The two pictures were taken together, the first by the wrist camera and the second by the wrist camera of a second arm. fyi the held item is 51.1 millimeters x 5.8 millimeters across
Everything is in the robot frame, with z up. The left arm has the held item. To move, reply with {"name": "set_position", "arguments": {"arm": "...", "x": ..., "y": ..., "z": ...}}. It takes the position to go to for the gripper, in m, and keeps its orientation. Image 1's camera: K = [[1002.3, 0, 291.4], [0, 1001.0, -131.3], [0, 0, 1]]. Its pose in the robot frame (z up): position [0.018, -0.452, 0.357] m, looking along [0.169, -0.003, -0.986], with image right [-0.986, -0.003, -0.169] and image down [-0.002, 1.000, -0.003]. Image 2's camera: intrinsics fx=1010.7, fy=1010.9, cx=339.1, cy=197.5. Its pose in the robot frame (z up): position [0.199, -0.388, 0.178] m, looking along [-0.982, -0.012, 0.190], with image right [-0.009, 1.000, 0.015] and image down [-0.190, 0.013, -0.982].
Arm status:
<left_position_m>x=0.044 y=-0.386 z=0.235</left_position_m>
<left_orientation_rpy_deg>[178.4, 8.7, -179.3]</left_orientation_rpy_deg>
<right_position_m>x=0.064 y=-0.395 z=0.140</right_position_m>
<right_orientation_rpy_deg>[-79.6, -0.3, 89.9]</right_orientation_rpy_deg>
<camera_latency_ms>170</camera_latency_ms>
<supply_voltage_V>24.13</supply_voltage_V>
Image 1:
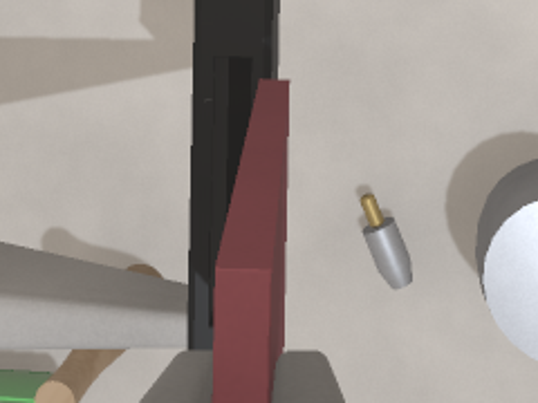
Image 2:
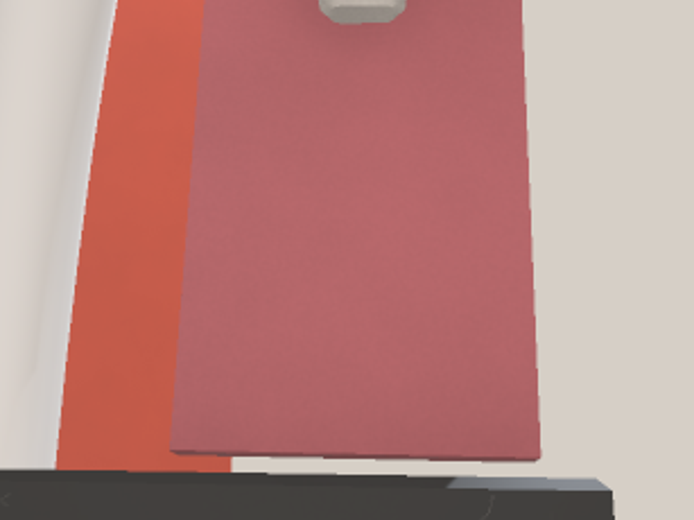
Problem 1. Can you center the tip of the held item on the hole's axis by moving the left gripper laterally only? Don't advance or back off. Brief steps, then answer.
Now at x=0.044 y=-0.386 z=0.235
Move by x=0.008 y=-0.003 z=0.001
x: 0.044 + 0.008 = 0.052
y: -0.386 - 0.003 = -0.389
z: 0.235 + 0.001 = 0.236
=> {"name": "set_position", "arguments": {"arm": "left", "x": 0.052, "y": -0.389, "z": 0.236}}
